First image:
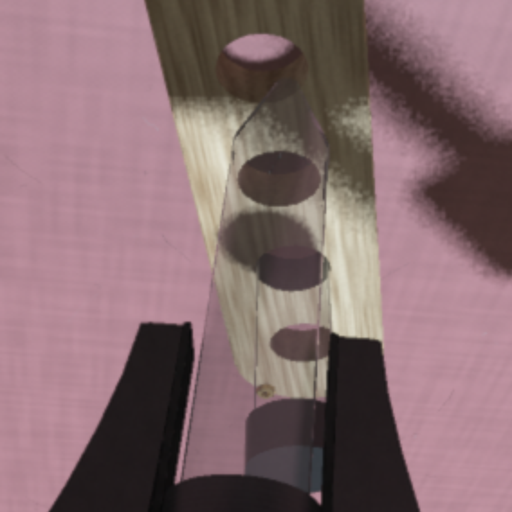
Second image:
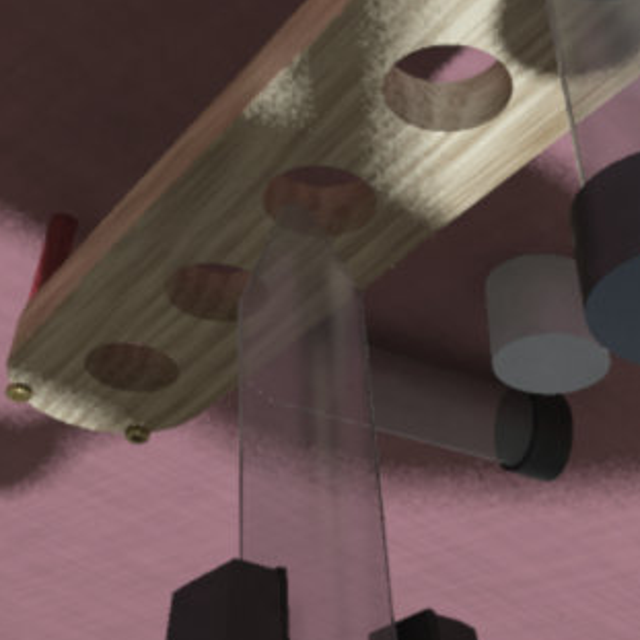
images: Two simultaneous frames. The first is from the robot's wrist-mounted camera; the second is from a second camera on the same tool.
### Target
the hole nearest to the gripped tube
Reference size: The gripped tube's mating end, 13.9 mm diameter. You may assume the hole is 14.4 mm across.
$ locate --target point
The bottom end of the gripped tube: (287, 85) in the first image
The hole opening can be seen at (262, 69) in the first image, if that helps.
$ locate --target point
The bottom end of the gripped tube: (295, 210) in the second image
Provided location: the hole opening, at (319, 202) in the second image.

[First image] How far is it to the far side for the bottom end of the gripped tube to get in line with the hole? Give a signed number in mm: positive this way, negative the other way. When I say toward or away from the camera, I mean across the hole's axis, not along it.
-0.2

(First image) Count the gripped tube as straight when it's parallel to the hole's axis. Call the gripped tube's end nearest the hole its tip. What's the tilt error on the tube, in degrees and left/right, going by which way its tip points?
5° right

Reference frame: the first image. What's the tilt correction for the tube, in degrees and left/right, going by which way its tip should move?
5° left

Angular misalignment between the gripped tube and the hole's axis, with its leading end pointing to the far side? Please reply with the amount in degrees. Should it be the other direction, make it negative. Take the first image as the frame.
-3

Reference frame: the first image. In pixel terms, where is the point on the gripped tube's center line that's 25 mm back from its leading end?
(273, 218)

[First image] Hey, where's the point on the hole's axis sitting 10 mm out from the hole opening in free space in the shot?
(261, 115)

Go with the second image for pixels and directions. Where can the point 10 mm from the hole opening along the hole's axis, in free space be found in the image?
(316, 273)

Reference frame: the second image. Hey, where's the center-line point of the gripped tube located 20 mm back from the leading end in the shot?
(303, 370)

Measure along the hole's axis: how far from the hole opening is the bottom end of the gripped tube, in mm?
3.4 mm

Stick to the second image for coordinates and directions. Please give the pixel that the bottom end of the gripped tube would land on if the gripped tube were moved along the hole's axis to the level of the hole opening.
(296, 188)

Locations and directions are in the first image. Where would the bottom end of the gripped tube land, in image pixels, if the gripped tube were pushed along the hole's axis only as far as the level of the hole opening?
(287, 71)

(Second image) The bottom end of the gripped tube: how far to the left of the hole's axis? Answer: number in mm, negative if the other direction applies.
2.9

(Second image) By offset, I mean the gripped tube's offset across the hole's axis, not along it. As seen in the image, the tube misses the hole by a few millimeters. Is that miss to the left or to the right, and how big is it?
To the left, 2.9 mm

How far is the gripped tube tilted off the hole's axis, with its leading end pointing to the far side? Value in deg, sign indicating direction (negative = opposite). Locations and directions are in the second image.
-1
